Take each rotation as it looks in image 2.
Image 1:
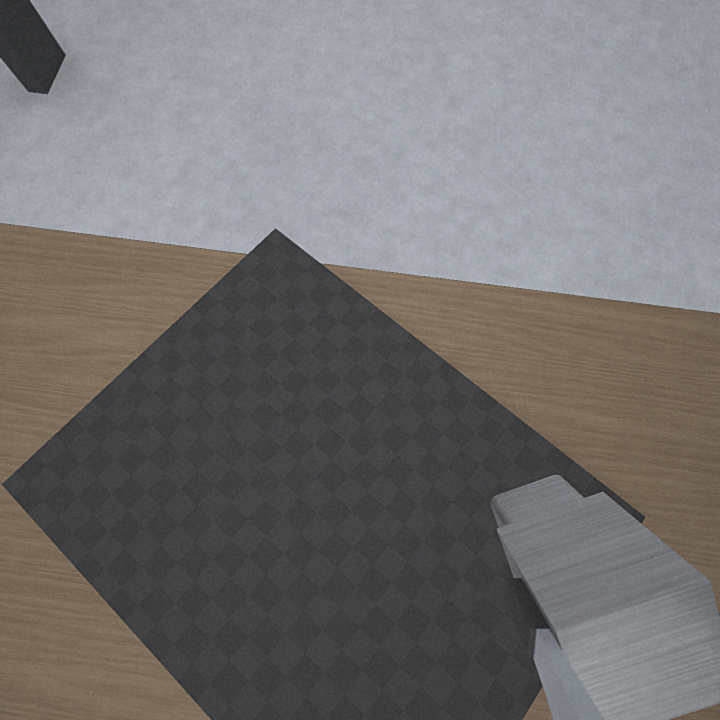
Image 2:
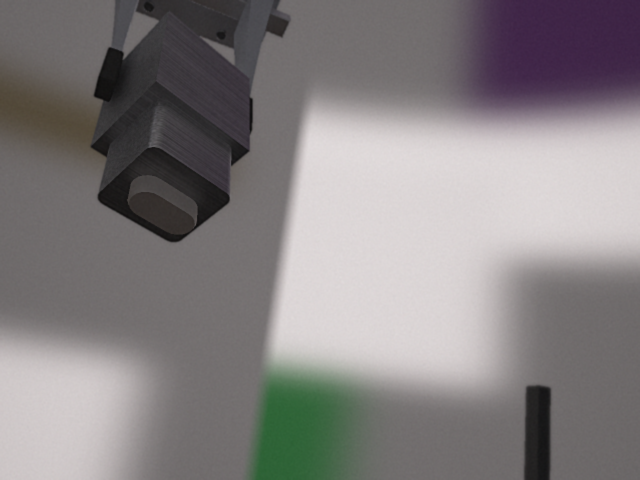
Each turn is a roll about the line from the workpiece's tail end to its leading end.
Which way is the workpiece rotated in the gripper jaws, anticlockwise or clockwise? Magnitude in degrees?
Clockwise, 22°
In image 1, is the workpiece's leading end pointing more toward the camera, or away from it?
Away
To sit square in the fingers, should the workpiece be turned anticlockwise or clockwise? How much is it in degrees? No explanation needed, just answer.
Anticlockwise, 22°
